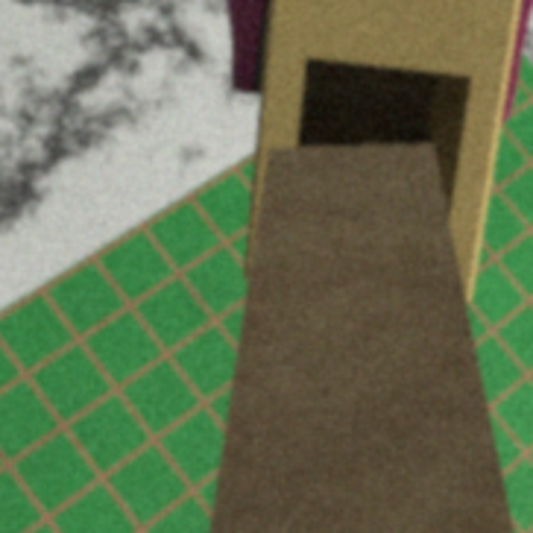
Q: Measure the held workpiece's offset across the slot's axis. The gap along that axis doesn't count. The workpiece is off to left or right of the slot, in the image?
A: Left
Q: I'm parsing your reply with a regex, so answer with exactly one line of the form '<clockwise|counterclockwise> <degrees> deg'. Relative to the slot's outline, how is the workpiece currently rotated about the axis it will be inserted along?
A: counterclockwise 8 deg
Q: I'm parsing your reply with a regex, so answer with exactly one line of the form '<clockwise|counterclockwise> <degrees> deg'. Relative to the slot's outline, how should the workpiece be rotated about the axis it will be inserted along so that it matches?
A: clockwise 8 deg
